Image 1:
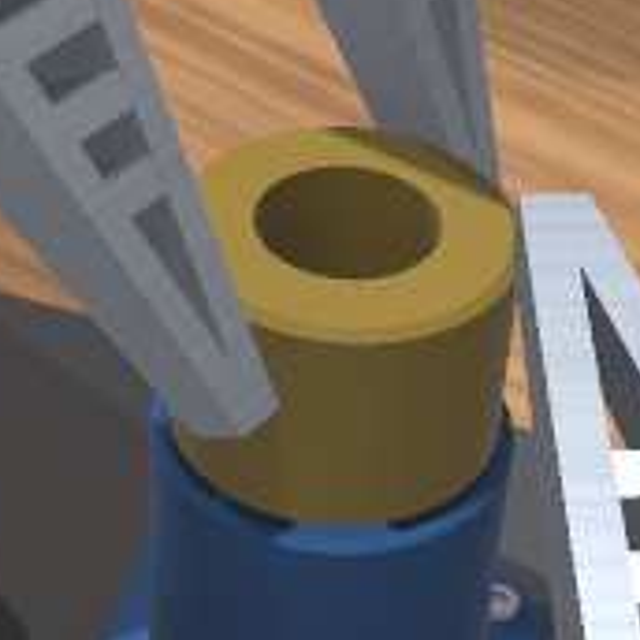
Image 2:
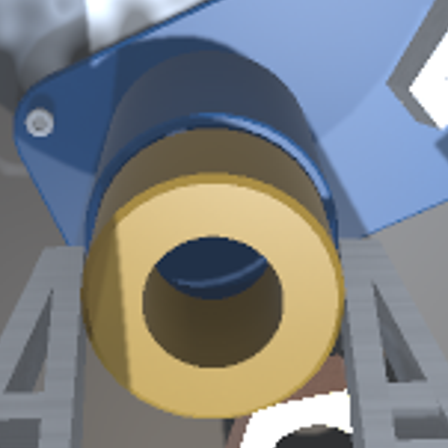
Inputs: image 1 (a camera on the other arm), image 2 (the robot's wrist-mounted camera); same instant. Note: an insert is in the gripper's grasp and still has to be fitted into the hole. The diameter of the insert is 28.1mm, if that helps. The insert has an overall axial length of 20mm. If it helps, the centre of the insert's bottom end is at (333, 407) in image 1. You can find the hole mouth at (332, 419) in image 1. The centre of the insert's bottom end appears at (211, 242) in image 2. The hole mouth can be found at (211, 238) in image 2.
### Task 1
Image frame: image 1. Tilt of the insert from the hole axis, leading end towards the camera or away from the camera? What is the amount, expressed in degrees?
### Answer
0.1° towards
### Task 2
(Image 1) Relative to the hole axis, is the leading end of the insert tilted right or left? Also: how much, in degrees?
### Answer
0.1° left
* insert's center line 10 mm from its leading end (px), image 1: (340, 316)
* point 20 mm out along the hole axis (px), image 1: (346, 232)
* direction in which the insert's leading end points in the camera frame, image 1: [-0.03, 0.80, 0.61]
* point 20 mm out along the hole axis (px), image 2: (213, 299)
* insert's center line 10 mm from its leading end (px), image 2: (212, 271)
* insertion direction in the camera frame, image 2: [-0.01, -0.34, 0.94]
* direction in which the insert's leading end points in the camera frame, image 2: [-0.01, -0.34, 0.94]
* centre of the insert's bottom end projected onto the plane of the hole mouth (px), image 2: (211, 238)
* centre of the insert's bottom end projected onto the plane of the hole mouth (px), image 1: (332, 419)
